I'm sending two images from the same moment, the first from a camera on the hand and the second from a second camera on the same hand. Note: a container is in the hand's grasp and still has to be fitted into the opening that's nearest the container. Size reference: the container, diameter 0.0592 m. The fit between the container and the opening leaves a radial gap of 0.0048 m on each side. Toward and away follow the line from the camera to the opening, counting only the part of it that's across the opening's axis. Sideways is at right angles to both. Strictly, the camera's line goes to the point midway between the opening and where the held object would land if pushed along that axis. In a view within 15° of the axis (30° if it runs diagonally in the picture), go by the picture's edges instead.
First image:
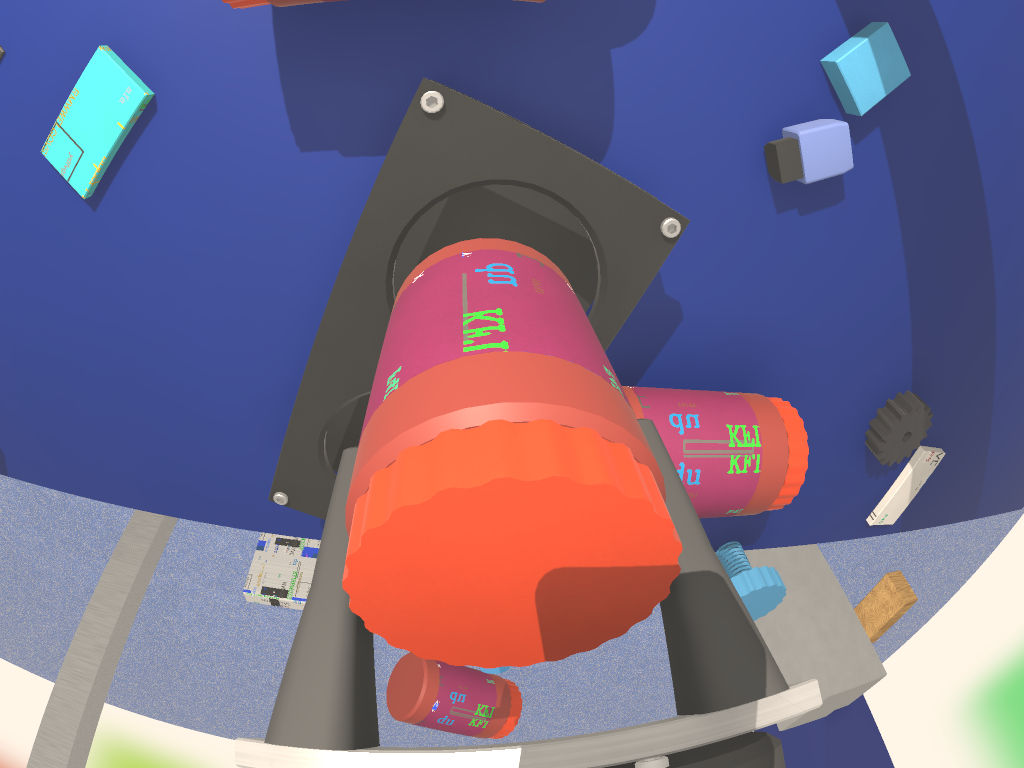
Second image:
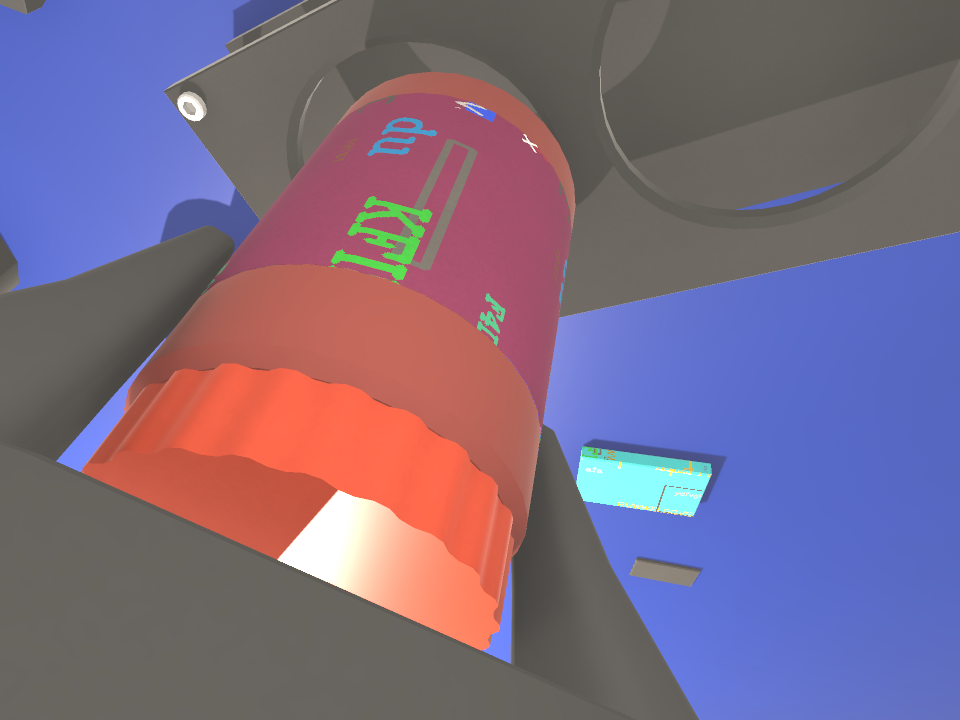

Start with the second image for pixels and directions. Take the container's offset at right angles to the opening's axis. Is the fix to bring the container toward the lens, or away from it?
Away from the lens, 7.0 mm.
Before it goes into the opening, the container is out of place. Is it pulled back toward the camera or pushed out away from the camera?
Pulled back
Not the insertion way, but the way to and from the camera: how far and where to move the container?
7.0 mm farther from the camera
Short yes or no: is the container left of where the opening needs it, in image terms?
No
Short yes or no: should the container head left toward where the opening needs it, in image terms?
Yes
